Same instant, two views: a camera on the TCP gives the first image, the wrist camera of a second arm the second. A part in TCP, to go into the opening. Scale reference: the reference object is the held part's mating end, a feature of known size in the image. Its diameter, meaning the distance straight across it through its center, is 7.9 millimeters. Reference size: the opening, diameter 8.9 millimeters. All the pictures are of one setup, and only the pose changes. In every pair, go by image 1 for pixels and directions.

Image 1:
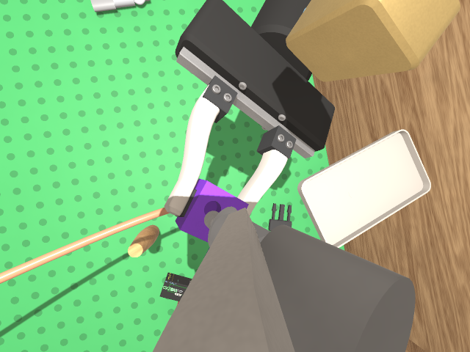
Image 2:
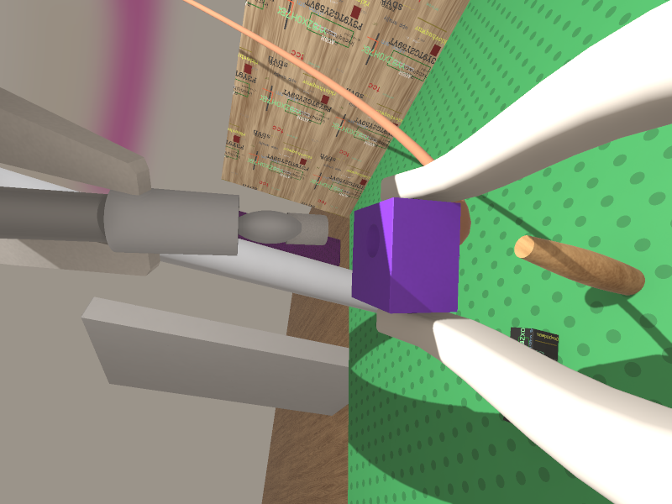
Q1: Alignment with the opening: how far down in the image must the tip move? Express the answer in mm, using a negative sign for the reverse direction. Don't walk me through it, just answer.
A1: -1.8

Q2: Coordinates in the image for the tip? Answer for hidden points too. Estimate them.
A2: (212, 219)

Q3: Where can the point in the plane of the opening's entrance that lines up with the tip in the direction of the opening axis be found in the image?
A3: (205, 213)

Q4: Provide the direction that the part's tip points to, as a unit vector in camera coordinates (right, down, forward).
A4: [-0.38, -0.05, 0.92]

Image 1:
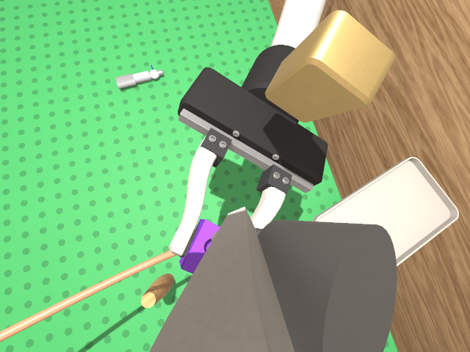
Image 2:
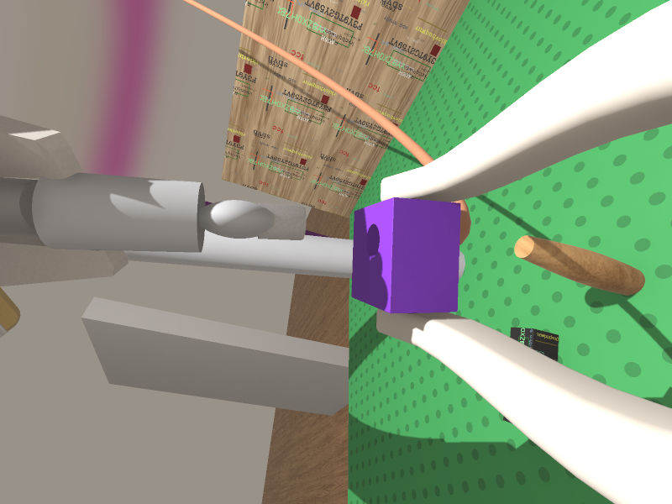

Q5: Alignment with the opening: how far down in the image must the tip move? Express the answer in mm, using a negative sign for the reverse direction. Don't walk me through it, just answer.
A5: 6.0

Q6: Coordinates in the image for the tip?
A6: (220, 239)

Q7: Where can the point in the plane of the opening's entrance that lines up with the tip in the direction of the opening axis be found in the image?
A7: (211, 235)

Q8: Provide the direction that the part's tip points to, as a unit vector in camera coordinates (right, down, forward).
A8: [-0.31, 0.16, 0.94]

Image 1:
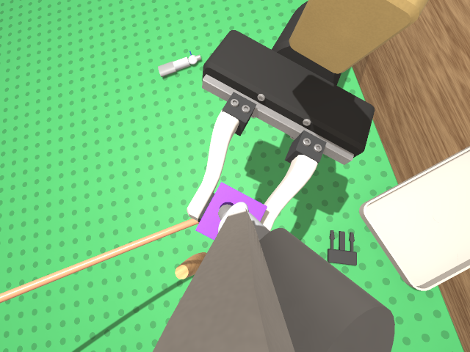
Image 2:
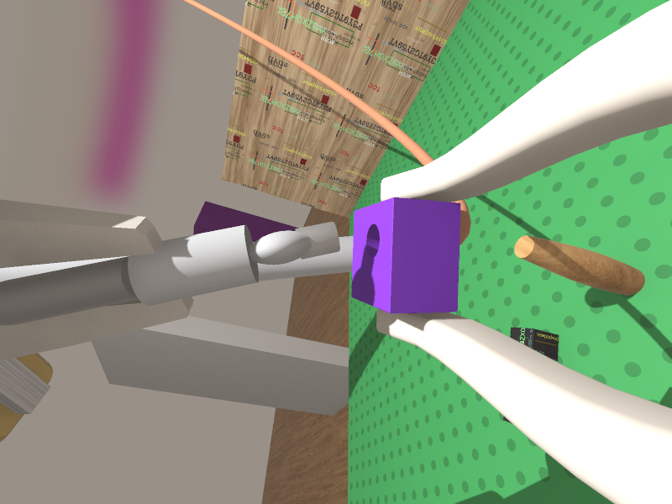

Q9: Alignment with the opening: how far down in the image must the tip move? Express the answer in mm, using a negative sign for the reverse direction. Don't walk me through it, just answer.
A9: -0.6

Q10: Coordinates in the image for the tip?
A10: (226, 212)

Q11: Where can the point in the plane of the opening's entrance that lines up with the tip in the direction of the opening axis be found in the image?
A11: (225, 212)

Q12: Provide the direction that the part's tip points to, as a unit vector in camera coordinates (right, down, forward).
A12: [-0.23, -0.12, 0.97]

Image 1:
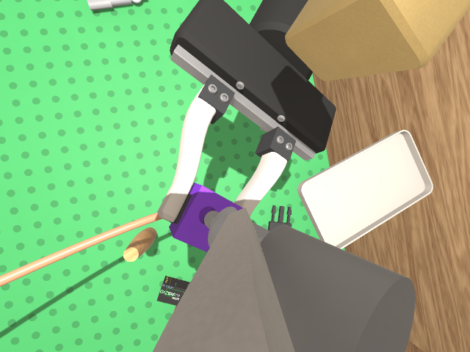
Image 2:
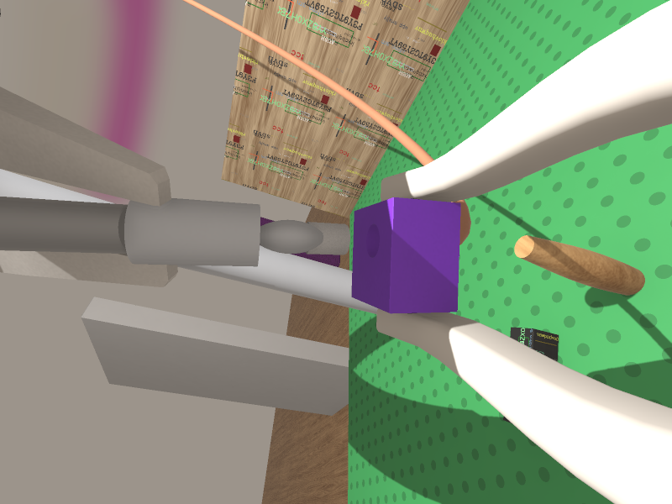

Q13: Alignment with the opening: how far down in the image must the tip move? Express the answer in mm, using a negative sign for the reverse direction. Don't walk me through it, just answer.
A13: 0.0

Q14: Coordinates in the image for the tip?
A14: (212, 219)

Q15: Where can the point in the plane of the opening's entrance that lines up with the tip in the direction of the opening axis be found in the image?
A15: (208, 215)

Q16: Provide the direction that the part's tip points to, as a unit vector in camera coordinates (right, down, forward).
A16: [-0.38, -0.05, 0.92]

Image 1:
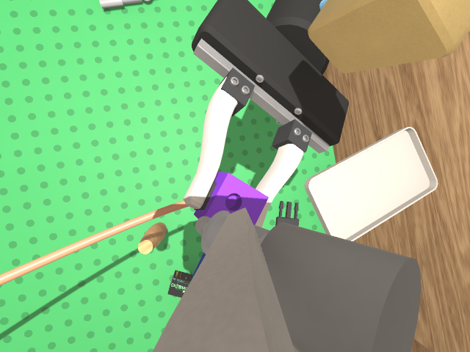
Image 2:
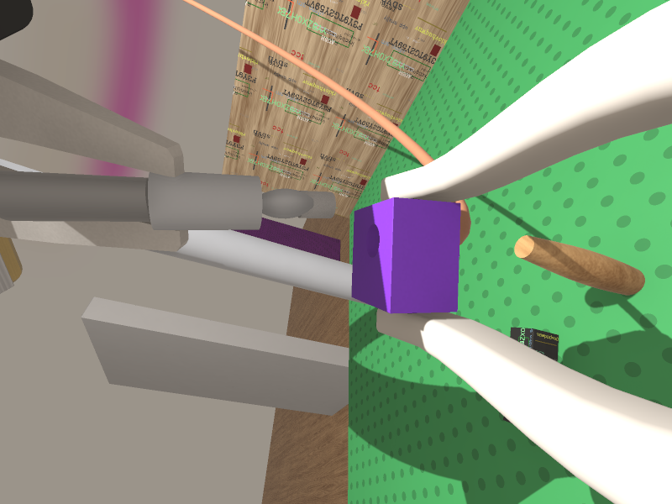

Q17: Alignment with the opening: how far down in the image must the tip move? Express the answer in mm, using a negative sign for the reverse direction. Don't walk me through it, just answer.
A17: -7.8

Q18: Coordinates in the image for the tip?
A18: (203, 225)

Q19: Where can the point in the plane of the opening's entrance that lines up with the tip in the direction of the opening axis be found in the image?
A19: (199, 220)

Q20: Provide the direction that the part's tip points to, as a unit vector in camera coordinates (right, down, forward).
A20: [-0.47, 0.00, 0.88]

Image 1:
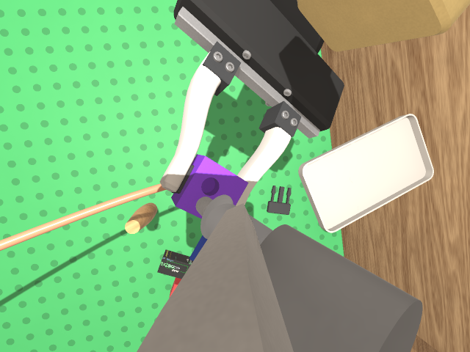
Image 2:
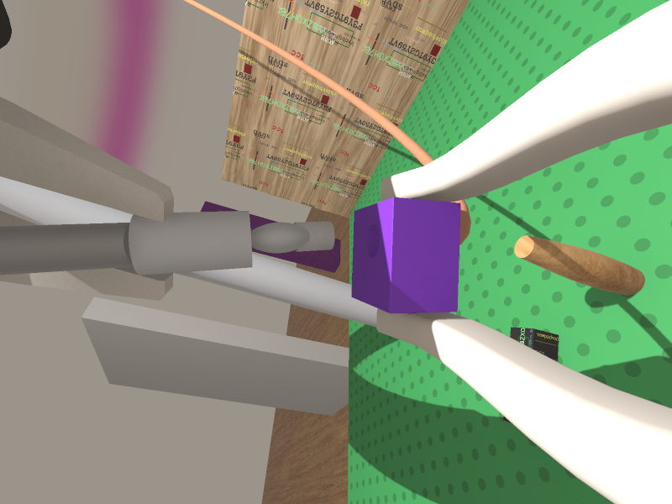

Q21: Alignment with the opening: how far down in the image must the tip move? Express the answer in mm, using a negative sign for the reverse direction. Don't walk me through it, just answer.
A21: -6.1

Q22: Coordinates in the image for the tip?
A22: (204, 205)

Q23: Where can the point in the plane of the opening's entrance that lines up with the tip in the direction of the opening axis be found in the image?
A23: (199, 200)

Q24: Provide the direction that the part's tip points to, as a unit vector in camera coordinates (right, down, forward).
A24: [-0.45, -0.18, 0.87]
